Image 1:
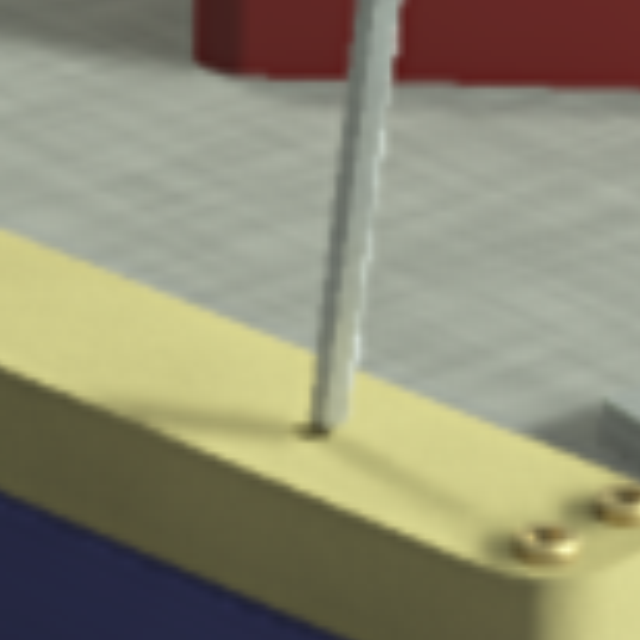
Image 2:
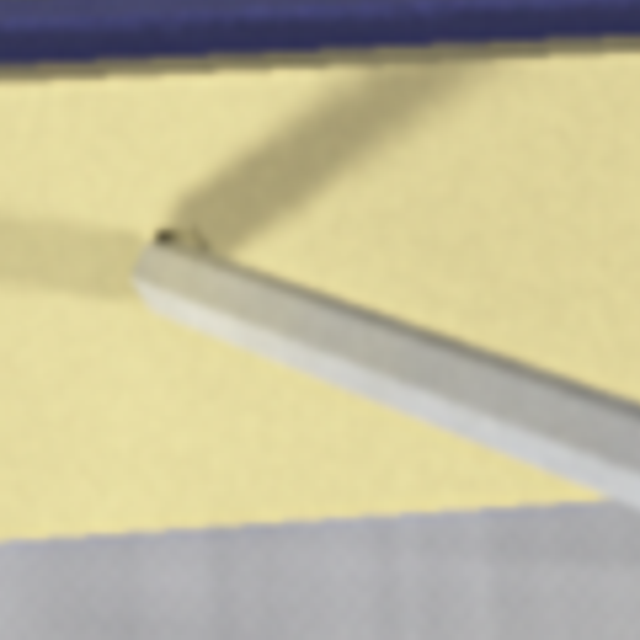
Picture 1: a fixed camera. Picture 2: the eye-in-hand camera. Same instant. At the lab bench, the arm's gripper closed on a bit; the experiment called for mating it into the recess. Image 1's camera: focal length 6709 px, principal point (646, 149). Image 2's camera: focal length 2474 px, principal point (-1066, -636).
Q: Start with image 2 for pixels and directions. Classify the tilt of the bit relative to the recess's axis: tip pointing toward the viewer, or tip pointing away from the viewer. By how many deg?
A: 1° away

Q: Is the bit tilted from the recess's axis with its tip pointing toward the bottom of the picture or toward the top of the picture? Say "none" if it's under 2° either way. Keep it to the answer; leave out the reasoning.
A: Up

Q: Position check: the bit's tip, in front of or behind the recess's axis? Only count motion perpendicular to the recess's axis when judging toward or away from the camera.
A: In front

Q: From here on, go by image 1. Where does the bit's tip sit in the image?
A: (328, 420)

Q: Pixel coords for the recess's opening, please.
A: (309, 430)

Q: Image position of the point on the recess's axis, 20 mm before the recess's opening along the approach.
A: (317, 221)

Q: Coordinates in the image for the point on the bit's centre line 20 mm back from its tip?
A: (353, 208)

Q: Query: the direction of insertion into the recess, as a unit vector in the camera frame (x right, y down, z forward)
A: [-0.06, 0.92, 0.39]

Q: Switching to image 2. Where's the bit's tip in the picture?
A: (163, 275)

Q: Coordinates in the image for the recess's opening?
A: (182, 266)

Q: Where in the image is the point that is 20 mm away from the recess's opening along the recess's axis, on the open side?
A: (449, 323)

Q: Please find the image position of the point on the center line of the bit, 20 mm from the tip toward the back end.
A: (425, 373)

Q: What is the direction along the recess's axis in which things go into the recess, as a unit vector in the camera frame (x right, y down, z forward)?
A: [-0.10, 0.23, 0.97]

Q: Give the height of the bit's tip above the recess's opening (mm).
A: 2

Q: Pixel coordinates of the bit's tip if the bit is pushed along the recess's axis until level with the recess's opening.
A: (145, 271)

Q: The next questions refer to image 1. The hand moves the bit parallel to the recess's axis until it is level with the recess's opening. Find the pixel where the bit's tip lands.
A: (327, 437)
